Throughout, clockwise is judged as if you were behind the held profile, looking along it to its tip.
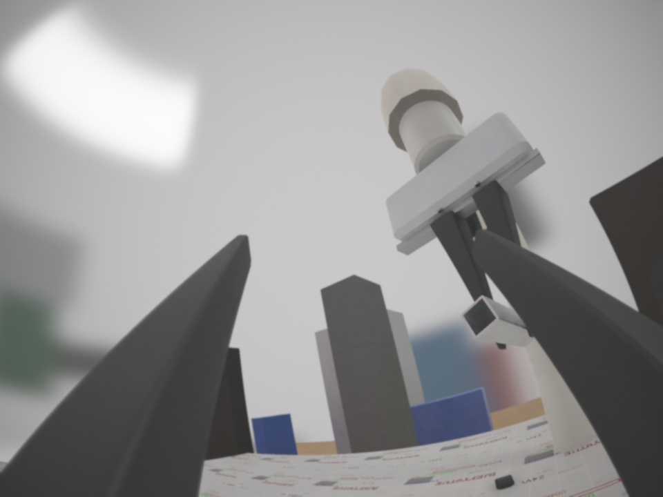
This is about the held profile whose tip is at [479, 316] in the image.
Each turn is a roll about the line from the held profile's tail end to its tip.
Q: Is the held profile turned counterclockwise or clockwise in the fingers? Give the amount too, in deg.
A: Clockwise, 17.7°
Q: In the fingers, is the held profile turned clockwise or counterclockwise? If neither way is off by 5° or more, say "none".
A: Clockwise
